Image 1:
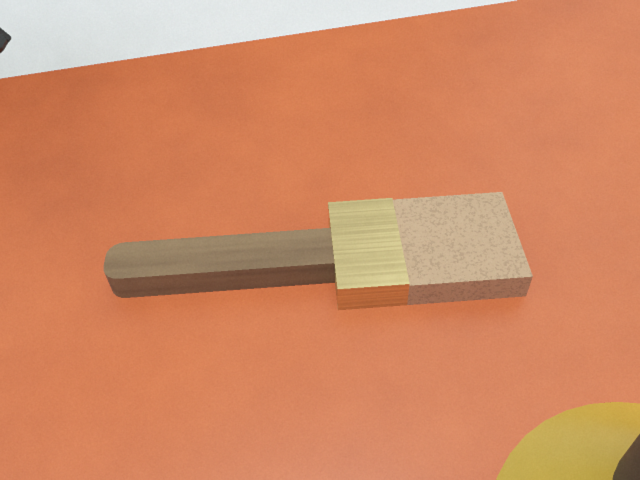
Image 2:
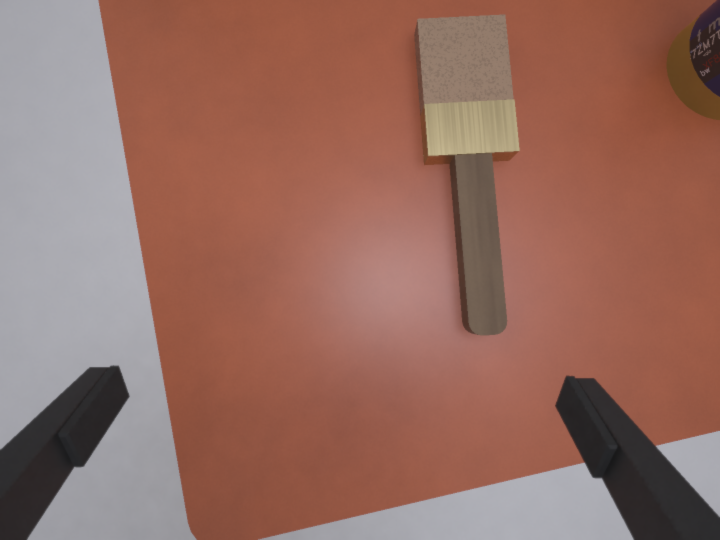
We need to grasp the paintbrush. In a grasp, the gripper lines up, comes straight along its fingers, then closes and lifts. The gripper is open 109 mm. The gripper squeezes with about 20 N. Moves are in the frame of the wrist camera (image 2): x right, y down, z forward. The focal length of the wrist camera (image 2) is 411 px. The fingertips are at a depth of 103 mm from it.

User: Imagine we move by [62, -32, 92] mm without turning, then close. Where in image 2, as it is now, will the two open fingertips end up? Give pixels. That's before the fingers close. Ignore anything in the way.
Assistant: [367, 260] and [596, 266]

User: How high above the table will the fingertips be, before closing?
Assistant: 10 mm

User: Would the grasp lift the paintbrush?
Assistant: Yes

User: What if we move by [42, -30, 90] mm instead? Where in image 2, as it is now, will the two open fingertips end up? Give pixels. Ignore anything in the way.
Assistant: [324, 265] and [555, 270]

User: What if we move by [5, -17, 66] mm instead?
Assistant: [228, 296] and [492, 302]

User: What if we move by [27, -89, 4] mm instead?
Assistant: [236, 35] and [654, 46]

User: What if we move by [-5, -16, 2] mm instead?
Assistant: [109, 315] and [535, 325]
